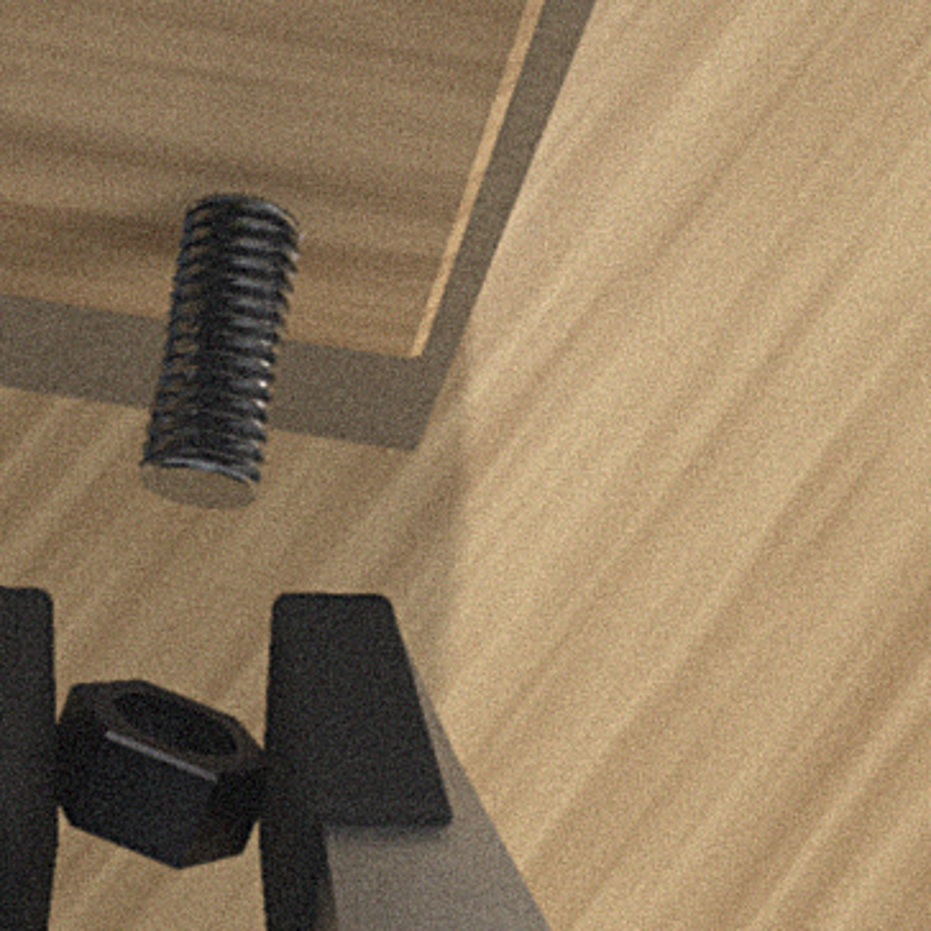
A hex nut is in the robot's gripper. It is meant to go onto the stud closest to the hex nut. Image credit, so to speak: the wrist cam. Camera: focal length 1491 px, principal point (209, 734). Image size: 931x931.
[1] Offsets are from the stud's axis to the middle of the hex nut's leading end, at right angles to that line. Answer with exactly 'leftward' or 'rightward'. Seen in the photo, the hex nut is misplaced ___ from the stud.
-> rightward

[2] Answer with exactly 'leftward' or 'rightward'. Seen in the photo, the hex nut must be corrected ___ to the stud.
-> leftward

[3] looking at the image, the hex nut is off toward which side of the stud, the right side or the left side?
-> the right side

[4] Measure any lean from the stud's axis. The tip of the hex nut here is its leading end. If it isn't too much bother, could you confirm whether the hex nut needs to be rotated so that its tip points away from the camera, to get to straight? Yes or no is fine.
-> Yes

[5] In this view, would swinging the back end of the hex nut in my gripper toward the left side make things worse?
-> Yes

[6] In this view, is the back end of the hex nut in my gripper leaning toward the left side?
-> Yes

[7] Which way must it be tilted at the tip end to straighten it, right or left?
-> left

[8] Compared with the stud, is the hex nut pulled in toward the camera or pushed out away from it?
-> Pushed out
